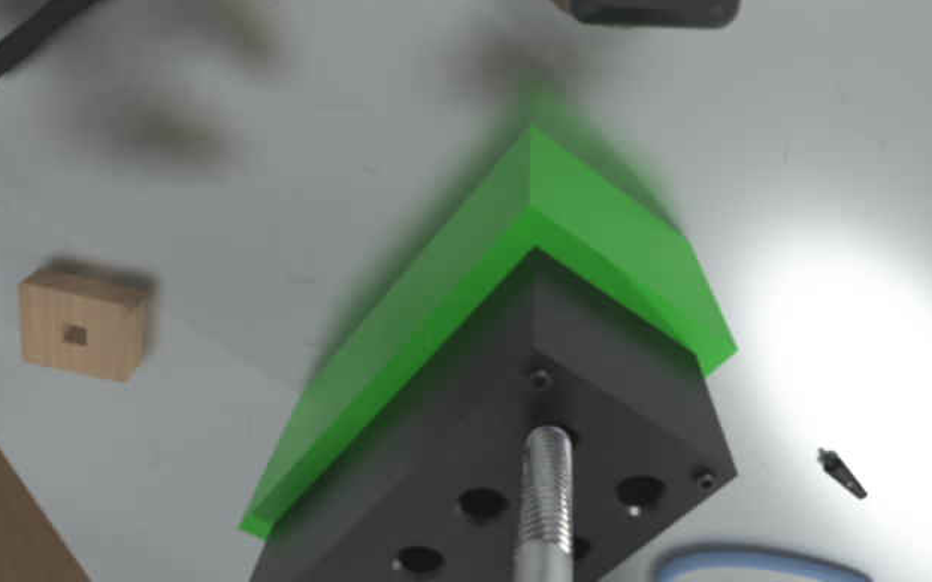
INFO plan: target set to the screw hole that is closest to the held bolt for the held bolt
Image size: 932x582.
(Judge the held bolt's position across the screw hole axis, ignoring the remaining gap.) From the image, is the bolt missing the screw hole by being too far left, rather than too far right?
Yes
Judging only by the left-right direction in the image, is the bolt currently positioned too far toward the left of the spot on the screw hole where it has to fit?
Yes
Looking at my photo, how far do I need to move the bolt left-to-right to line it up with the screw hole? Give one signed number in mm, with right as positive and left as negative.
+1 mm
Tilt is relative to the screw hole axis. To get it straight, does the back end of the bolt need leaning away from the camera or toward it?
Away from the camera
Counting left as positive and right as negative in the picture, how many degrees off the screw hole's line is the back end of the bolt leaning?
3°
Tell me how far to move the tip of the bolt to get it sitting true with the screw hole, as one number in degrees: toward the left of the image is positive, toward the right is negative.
3°
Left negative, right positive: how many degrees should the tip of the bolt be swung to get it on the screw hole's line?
-3°
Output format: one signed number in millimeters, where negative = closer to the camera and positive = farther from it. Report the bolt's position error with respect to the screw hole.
-1
